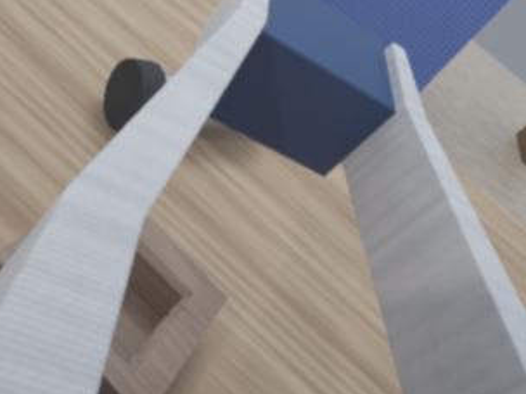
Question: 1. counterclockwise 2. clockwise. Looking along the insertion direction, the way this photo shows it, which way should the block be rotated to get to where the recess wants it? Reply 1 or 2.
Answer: 2

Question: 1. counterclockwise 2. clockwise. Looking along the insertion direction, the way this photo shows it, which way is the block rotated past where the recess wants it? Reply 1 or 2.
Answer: 1

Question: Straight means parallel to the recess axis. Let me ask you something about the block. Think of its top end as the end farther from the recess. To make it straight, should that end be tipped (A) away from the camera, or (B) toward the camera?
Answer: A

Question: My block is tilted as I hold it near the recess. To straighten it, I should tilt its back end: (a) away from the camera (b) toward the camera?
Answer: a
